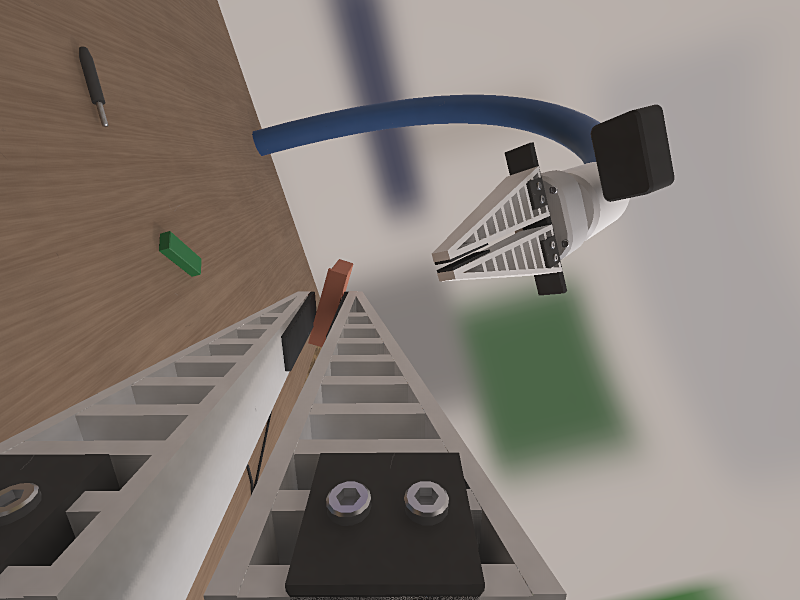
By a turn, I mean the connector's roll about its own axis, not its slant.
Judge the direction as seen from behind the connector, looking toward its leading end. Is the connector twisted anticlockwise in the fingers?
No
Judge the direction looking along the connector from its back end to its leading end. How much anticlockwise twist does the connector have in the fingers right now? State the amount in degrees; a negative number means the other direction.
-18
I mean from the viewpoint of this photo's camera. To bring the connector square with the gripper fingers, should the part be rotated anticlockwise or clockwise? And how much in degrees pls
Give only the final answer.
18° anticlockwise
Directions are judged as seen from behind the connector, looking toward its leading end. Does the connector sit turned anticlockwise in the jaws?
No
